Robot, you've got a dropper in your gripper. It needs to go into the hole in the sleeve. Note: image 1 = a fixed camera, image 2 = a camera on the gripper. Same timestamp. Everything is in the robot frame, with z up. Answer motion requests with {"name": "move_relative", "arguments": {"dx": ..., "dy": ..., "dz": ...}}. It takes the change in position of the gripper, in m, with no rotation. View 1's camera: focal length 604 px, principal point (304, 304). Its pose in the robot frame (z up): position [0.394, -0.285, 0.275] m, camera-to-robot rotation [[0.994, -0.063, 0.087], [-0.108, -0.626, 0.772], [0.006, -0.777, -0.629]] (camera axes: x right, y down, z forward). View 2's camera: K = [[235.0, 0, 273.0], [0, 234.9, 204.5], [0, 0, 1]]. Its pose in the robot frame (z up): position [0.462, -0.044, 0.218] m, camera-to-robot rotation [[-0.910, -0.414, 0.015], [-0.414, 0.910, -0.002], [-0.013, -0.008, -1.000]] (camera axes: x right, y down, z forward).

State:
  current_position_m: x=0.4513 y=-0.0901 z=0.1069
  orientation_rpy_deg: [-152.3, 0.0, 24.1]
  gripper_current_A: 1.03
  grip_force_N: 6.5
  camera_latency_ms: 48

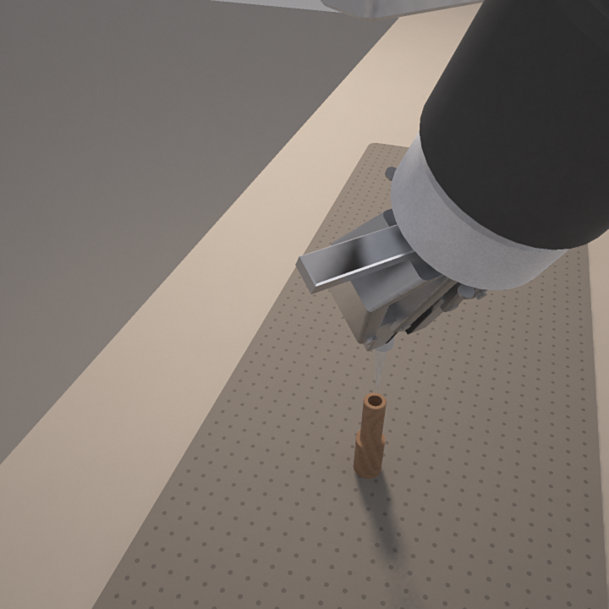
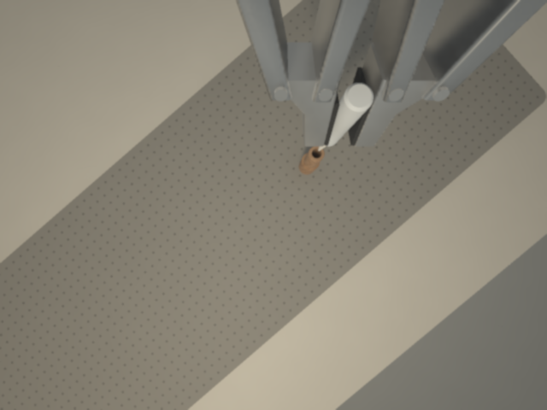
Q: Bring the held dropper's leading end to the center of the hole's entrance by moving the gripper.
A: {"name": "move_relative", "arguments": {"dx": -0.0001, "dy": 0.0003, "dz": -0.0087}}
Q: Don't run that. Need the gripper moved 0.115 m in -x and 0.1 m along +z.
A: {"name": "move_relative", "arguments": {"dx": -0.1150, "dy": 0.0000, "dz": 0.1000}}
